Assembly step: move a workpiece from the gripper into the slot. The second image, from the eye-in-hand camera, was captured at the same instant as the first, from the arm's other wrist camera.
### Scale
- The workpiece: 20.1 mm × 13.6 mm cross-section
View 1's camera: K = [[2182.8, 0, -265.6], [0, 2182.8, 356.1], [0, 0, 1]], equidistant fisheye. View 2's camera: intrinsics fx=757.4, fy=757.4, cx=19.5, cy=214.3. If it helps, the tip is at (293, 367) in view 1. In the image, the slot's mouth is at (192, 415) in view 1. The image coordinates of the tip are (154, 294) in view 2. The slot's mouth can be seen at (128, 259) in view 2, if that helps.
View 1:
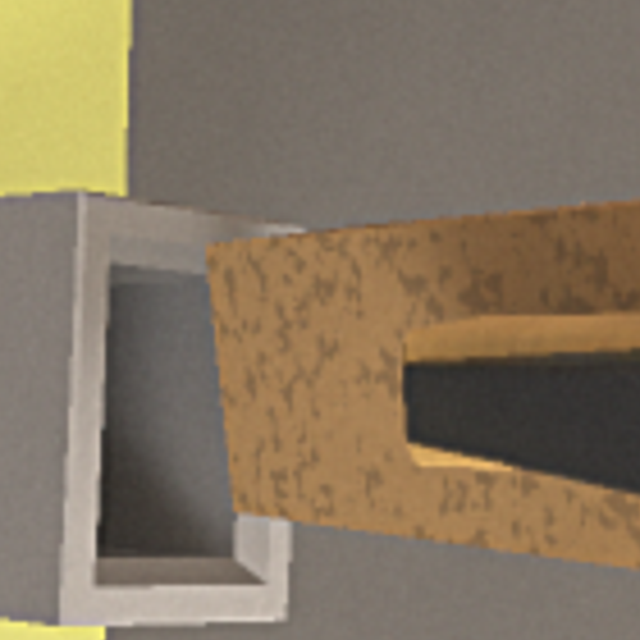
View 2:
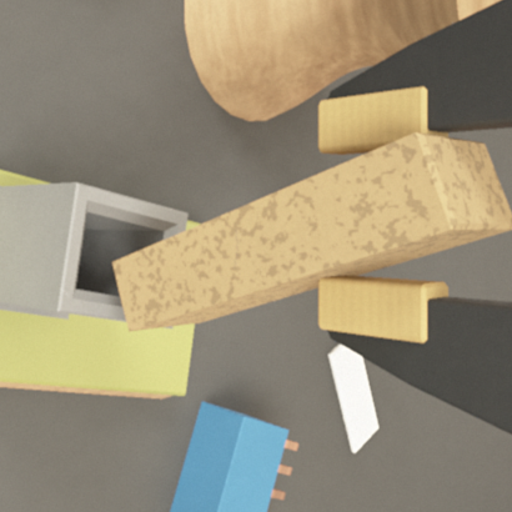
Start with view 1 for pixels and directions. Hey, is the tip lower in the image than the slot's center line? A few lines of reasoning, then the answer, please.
Tip at (293, 367), slot at (192, 415)
Gap along the axis ≈ 4.6 mm
Pushed straight in, it lands at (249, 366)
Its miss has a component of 49.4 px up in the image
Scale that way ≈ 13.13 px/mm
Offset = 49.4 / 13.13 = 3.8 mm
Answer: No

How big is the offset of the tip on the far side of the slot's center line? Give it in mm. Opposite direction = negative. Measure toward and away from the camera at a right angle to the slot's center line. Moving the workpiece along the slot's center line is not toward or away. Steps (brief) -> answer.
View 1: tip at (293, 367), slot at (192, 415)
View 2: tip at (154, 294), slot at (128, 259)
Let g be the gap along the axis, d the offset away from view 1's camera, and s the offset downward in view 1
s ≈ -3.8 mm
In view 1 it looks 7.6 mm out along the axis: 0.73 g + 0.68 d + 0.01 s = 7.6
In view 2 it looks 6.6 mm across the axis (down is positive): 1.0 d - 0.06 s = 6.6
Solving: g = 4.5 mm, d = 6.4 mm
Answer: 6.4

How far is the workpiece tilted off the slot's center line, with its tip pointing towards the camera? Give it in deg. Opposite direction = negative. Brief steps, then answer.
If it were straight, the workpiece would be seen about 50° from end-on
It's seen about 30° from end-on
Its rear end leans 50 - 30 = 20° towards the camera, so its tip points away from the camera
Answer: -20

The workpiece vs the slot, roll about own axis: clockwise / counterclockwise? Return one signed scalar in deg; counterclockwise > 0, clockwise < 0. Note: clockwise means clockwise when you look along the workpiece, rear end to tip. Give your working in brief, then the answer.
Across its tip, its midline runs from (279, 243) to (306, 489)
Matched to the slot, that would run from (299, 243) to (286, 491)
So it's rolled about 11° counterclockwise
Answer: 11
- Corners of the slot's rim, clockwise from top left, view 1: (127, 261), (265, 279), (252, 560), (113, 560)
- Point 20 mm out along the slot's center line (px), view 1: (402, 421)
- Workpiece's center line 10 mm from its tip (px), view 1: (362, 368)
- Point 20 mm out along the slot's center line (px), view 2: (204, 264)
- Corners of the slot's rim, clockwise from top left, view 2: (93, 211), (170, 231), (161, 303), (81, 290)
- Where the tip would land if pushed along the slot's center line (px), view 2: (138, 292)

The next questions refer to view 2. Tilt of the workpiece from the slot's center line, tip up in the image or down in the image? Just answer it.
Down

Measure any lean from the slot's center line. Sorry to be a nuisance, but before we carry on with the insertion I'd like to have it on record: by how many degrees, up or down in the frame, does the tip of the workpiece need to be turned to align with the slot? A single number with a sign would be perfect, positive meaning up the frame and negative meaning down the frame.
+19°

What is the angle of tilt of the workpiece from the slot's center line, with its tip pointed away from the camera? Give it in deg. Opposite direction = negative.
0
